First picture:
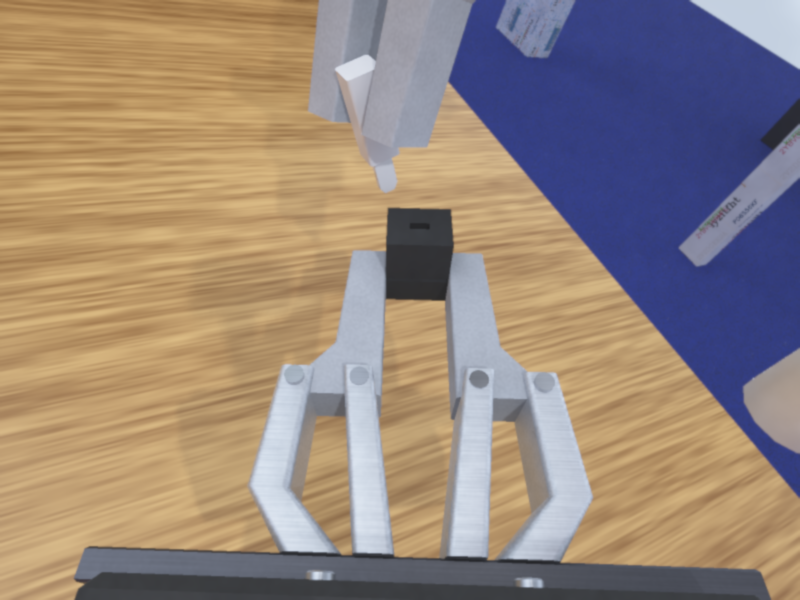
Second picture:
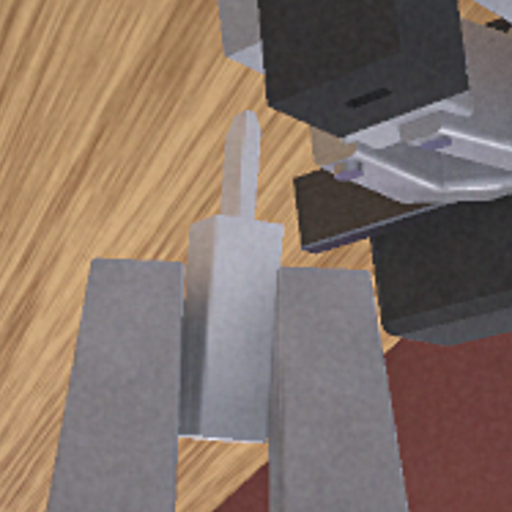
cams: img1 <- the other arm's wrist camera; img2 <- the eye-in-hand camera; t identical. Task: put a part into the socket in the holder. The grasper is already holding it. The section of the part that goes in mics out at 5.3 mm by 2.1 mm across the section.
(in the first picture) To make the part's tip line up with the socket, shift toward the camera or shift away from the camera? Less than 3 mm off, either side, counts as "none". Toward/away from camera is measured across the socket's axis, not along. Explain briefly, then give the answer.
The first picture: tip at [389, 189], socket at [419, 226]
The second picture: tip at [244, 114], socket at [368, 98]
Let g be the gap along the axis, d the offset away from the first picture's camera, and s the offset to the right in the first picture
s ≈ -8.7 mm
In the first picture it looks 9.4 mm out along the axis: 0.73 g + 0.68 d + 0.03 s = 9.4
In the second picture it looks -0.1 mm out along the axis: 0.92 g - 0.34 d - 0.2 s = -0.1
Solving: g = 2.3 mm, d = 11.7 mm
=> Toward

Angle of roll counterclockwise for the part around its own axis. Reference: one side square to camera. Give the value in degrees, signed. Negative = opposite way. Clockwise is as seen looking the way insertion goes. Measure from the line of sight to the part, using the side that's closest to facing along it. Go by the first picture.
17

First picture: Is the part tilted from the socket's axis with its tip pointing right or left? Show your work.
Tip at [389, 189]
30 mm back along its center line: [363, 89]
If it were straight, that would be at [390, 86]
The difference has a component of 27.1 px left
At about 4.32 px/mm, that's 27.1 / 4.32 = 6.3 mm
Its tail end leans asin(6.3 / 30) = 12° that way, so its tip points right
=> Right

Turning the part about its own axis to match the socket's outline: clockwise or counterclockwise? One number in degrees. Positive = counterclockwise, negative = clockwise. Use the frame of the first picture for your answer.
-28

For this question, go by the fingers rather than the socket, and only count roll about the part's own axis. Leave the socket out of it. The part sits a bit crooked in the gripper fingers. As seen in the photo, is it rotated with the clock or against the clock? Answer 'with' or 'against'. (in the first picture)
with
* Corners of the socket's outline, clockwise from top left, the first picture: [409, 222], [429, 223], [430, 229], [409, 228]
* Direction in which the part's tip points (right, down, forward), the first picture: [0.20, 0.62, 0.76]
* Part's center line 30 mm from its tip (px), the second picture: [223, 390]
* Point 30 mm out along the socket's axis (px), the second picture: [396, 360]
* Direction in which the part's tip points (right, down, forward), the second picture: [0.08, -0.99, 0.08]
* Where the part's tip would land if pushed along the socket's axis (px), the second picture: [243, 93]
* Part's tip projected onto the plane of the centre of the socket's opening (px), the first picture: [389, 196]

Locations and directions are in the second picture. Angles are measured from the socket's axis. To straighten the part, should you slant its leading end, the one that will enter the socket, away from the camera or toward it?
away

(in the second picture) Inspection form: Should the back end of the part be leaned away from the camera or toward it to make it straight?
The back end should be leaned 7° toward the camera.
